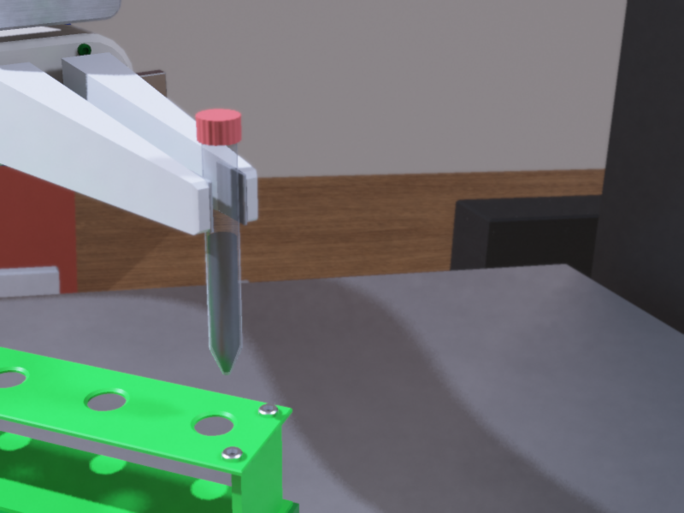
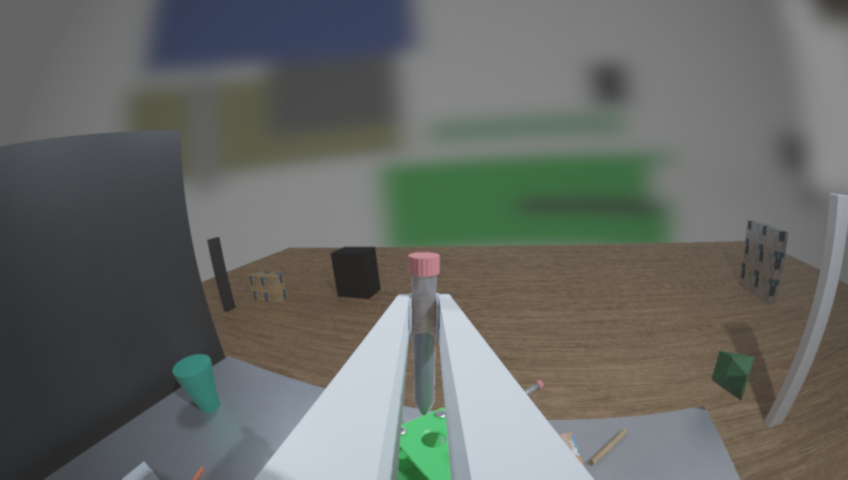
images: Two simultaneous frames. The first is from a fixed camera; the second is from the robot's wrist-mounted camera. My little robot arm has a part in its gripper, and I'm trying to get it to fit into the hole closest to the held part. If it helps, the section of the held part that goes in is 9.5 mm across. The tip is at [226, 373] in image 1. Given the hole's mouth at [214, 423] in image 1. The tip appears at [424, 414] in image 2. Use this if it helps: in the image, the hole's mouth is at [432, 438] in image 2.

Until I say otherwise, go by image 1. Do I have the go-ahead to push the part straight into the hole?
No. Shift the part 4.2 mm left and 1.4 mm to the near side. Then slide it straight in.
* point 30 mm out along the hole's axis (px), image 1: [210, 332]
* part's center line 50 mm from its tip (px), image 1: [221, 212]
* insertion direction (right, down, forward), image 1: [-0.02, 0.92, 0.39]
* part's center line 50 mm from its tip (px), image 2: [424, 321]
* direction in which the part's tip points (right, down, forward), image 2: [0.00, 0.99, 0.15]
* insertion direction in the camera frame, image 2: [0.00, 0.99, 0.15]
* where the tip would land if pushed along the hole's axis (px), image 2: [424, 437]
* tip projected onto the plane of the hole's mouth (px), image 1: [228, 419]
